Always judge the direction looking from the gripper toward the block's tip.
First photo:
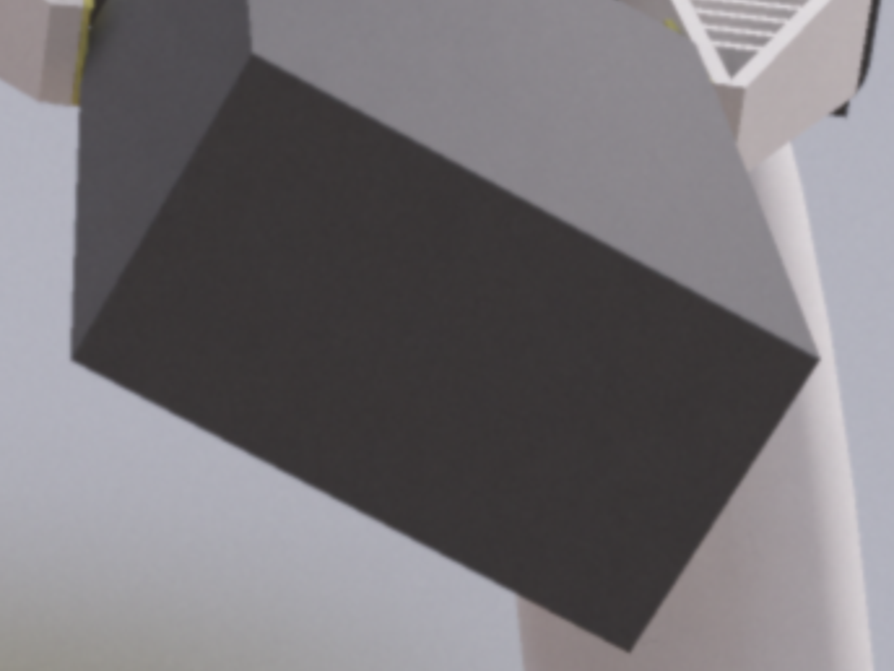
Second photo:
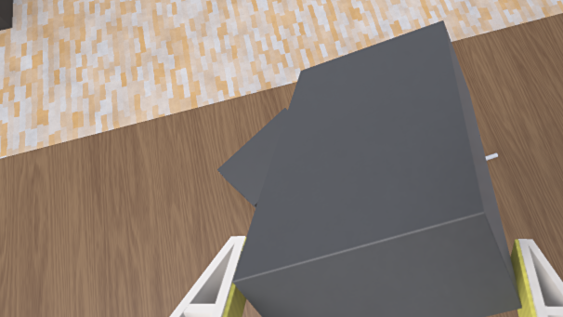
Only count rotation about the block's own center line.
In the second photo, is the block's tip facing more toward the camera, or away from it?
away
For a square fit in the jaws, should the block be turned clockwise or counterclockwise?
clockwise
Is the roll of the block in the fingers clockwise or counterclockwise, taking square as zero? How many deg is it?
counterclockwise, 22 degrees
